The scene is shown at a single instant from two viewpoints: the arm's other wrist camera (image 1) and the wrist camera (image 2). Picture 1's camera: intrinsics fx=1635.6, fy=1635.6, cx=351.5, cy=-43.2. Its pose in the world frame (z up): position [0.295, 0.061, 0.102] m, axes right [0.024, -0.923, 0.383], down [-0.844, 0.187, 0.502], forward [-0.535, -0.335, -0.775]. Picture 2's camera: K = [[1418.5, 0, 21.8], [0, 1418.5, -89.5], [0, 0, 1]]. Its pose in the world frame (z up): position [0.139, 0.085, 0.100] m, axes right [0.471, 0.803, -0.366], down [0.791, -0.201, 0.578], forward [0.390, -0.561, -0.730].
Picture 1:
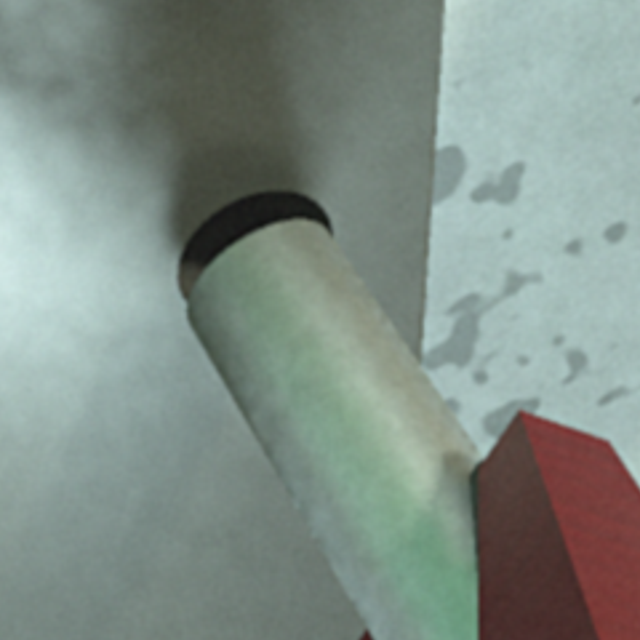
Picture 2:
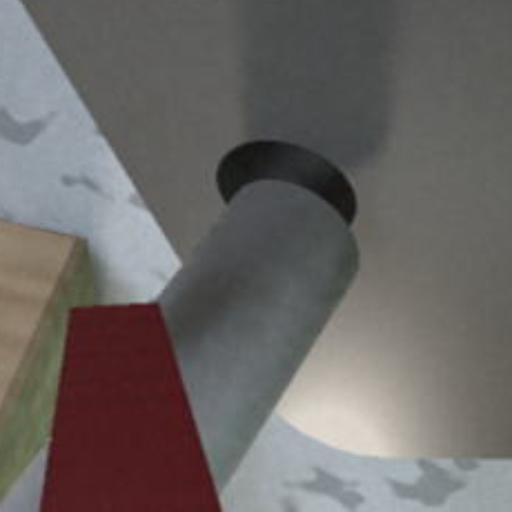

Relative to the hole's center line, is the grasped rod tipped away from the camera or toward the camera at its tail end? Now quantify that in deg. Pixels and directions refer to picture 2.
Toward, 4°

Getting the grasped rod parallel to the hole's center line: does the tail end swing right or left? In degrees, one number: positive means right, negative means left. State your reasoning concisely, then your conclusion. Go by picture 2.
Tip at (293, 238)
10 mm back along its center line: (238, 318)
If it were straight, that would be at (263, 335)
The difference has a component of 29.6 px left
At about 13.45 px/mm, that's 29.6 / 13.45 = 2.2 mm
Its tail end leans asin(2.2 / 10) = 13° that way, so its tip points right
So: 13

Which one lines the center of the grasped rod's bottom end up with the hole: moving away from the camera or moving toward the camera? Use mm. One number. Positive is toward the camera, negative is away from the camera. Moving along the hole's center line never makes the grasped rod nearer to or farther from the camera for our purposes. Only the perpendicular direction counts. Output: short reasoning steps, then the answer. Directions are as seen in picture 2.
Picture 2: tip at (293, 238), hole at (285, 192)
Picture 1: tip at (260, 279), hole at (256, 256)
Let g be the gap along the axis, d the offset away from picture 2's camera, and s the offset to the right in picture 2
s ≈ 1.7 mm
In picture 2 it looks 3.3 mm out along the axis: 0.75 g + 0.66 d - 0.01 s = 3.3
In picture 1 it looks 1.5 mm out along the axis: 0.72 g - 0.4 d - 0.57 s = 1.5
Solving: g = 3.8 mm, d = 0.7 mm
So: 0.7

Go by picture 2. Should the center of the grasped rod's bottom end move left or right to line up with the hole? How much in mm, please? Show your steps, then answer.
Tip at (293, 238), hole at (285, 192)
Gap along the axis ≈ 3.8 mm
Pushed straight in, it lands at (303, 204)
Its miss has a component of 20.9 px right
Scale that way ≈ 12.32 px/mm
Offset = 20.9 / 12.32 = 1.7 mm
So: Left, 1.7 mm
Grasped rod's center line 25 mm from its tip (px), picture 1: (455, 585)
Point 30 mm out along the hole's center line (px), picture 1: (431, 591)
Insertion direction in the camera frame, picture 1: [-0.38, -0.50, 0.78]
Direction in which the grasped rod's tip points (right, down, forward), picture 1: [-0.50, -0.61, 0.61]
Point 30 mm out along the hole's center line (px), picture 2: (183, 510)
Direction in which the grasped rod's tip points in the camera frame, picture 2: [0.56, -0.45, 0.70]
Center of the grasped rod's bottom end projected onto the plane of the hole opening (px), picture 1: (242, 244)
